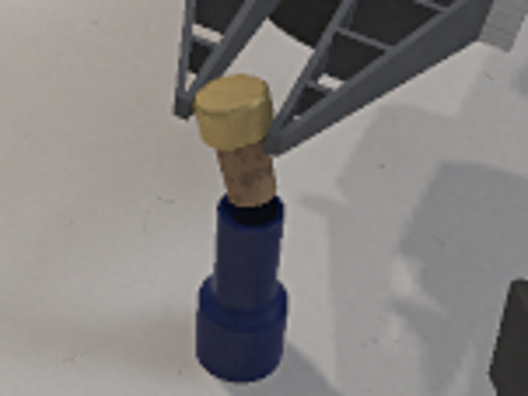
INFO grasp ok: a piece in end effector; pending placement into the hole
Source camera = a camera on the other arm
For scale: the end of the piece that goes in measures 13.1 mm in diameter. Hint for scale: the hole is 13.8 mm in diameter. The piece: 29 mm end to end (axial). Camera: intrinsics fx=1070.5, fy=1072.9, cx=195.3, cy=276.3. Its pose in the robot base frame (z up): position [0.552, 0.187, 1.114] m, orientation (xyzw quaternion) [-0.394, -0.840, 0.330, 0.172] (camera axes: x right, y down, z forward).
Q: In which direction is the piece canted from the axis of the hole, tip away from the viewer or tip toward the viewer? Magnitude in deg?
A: Toward, 6.7 deg
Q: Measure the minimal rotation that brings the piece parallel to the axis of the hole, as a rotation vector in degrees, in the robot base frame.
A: [-16, -3, 0]
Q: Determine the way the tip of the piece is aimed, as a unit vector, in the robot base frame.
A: [-0.05, 0.28, -0.96]
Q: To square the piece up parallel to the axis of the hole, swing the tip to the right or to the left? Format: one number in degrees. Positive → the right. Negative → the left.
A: -15.1
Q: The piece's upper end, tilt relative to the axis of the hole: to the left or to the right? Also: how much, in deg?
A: Left, 15.1 deg
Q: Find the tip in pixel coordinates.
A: (252, 192)
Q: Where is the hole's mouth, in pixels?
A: (251, 207)
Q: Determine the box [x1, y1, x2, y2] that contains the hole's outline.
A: [224, 189, 278, 226]
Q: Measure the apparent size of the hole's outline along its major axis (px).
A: 54 px
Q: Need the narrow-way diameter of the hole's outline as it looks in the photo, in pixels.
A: 37 px
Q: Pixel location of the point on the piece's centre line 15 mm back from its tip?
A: (241, 141)
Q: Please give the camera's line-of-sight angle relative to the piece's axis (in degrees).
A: 56.4 deg
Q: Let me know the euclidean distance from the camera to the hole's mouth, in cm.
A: 27.2 cm
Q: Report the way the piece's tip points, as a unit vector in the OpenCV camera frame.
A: [0.22, 0.77, 0.60]
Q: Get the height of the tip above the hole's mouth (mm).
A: 5.4 mm
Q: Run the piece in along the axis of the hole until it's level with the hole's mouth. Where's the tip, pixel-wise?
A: (251, 208)
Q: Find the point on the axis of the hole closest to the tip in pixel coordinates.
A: (253, 191)
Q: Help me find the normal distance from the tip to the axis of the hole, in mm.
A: 0.3 mm
